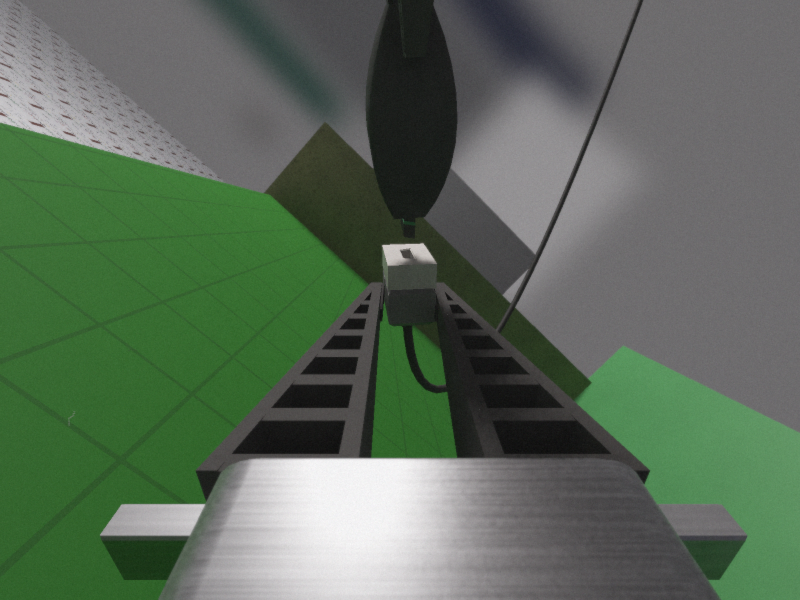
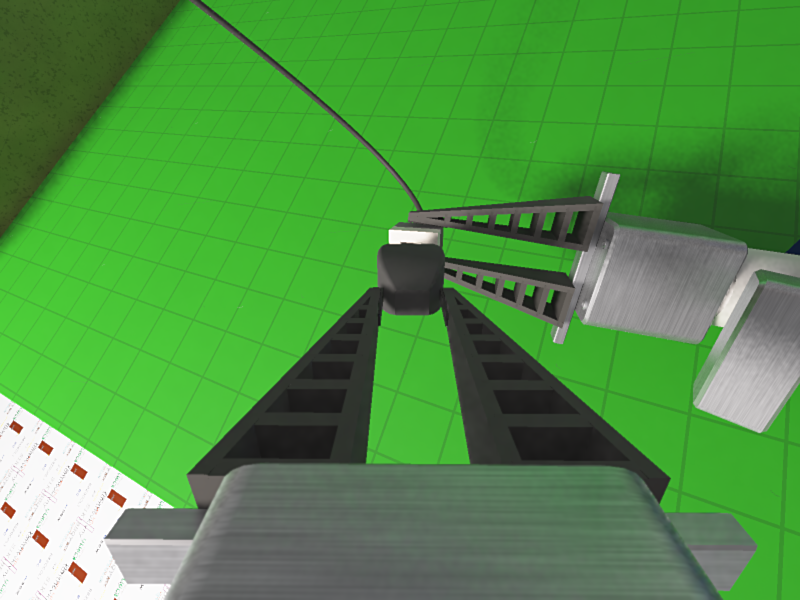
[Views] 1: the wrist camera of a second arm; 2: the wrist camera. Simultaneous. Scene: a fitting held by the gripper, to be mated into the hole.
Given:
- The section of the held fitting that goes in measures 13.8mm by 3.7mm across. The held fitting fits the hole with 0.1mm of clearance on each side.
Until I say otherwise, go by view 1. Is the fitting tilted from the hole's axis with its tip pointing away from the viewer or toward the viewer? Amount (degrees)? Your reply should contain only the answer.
away, 14 degrees

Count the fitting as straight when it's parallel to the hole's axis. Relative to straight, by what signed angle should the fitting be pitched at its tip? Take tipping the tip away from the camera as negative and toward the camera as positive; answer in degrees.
+14°
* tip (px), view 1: [407, 230]
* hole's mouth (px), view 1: [407, 253]
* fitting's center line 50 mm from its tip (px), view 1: [407, 70]
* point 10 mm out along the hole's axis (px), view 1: [407, 226]
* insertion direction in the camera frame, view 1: [0.01, 0.92, 0.39]
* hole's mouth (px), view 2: [412, 246]
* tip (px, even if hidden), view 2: [409, 250]
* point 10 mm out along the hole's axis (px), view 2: [408, 251]
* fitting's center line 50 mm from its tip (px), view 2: [411, 287]
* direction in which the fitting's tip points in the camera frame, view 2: [0.01, -0.43, 0.90]
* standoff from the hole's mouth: 0.0087 m
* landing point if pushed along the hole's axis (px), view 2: [412, 246]
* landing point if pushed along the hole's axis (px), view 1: [407, 253]

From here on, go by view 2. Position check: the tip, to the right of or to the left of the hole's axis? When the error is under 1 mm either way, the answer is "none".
none
